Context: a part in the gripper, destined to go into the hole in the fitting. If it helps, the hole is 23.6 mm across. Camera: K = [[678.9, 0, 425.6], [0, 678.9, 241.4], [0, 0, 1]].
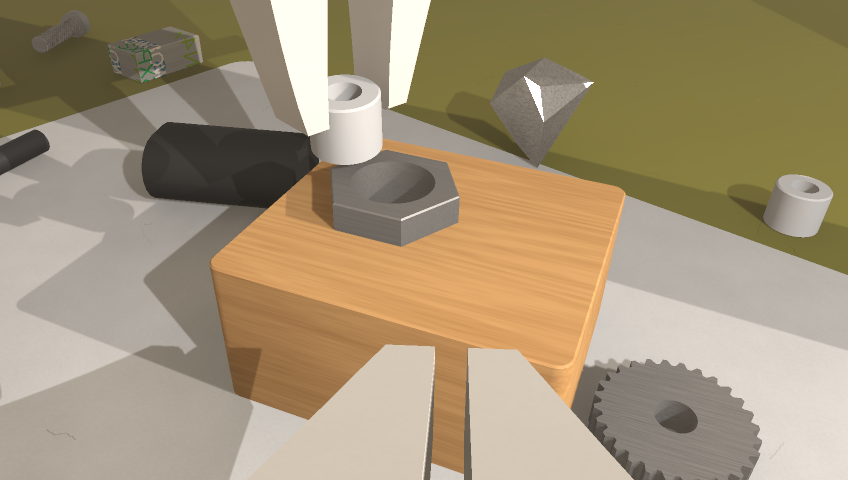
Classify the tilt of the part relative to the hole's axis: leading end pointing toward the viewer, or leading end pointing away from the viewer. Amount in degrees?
Away, 7°
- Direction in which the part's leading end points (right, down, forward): [-0.02, 0.75, 0.66]
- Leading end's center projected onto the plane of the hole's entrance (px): (347,157)
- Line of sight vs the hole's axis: 60°
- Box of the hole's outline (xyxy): [350, 161, 435, 203]
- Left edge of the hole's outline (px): (350,182)
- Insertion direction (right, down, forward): [-0.03, 0.82, 0.57]
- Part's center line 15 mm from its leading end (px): (343,98)
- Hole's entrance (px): (393,181)
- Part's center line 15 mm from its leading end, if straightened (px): (344,95)
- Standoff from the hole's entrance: 4 mm
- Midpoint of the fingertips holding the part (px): (343,112)
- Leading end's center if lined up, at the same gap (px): (393,167)
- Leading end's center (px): (346,144)
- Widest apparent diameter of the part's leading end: 71 px
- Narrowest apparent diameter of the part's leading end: 39 px

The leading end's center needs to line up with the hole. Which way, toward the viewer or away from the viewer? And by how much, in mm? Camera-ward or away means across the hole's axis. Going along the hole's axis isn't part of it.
Toward, 14 mm
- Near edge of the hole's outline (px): (394,203)

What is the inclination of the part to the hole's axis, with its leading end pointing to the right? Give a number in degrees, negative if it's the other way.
1
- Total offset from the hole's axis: 19 mm
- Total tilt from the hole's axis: 7°
